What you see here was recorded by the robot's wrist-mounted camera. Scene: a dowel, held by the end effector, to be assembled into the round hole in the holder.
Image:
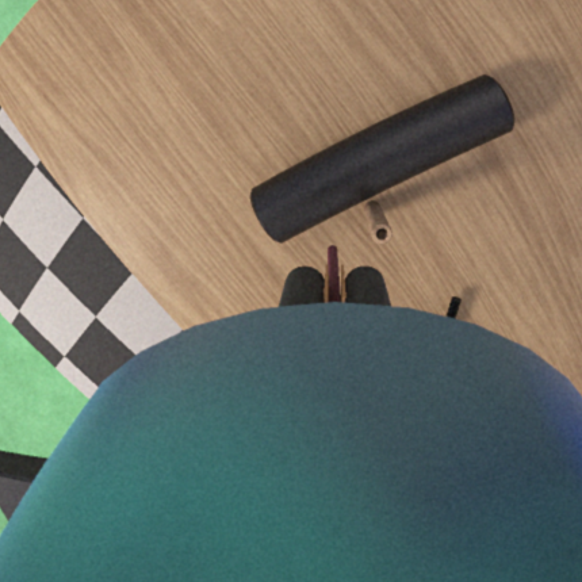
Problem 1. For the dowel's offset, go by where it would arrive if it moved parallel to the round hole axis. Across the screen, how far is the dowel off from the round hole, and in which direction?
21.1 mm to the left

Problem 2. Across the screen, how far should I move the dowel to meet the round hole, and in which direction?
21.1 mm to the right

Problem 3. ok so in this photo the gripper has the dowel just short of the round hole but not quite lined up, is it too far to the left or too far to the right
too far to the left

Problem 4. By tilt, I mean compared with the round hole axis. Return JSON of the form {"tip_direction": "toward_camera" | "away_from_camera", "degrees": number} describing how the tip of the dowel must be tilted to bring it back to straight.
{"tip_direction": "away_from_camera", "degrees": 5.1}

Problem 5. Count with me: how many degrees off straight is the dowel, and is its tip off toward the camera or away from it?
5.1 degrees, toward the camera.

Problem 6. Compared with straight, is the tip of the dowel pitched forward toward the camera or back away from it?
The tip is pitched forward toward the camera.
